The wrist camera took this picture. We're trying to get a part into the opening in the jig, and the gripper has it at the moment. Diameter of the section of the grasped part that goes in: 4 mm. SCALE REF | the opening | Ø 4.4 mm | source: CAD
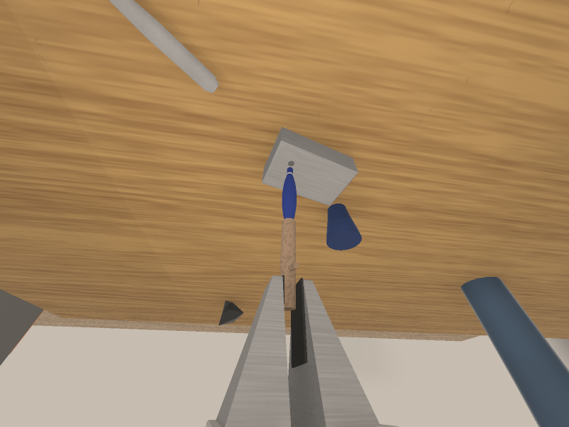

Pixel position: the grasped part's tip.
[289, 169]
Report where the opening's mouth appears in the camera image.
[291, 163]
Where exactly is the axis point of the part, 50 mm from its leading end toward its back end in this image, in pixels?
[288, 235]
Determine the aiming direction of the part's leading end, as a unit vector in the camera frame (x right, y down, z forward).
[0.02, -0.81, 0.58]
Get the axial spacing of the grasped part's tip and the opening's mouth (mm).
6.8 mm
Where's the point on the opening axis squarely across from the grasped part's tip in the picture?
[291, 169]
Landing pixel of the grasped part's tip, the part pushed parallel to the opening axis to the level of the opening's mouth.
[289, 163]
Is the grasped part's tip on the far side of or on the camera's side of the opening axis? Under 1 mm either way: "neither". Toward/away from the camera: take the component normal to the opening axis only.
neither
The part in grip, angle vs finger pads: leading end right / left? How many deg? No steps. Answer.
left, 1°
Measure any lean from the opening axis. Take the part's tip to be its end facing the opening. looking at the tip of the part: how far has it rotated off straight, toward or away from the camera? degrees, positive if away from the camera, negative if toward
-8°
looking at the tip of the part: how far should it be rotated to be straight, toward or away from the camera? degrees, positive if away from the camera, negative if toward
+8°
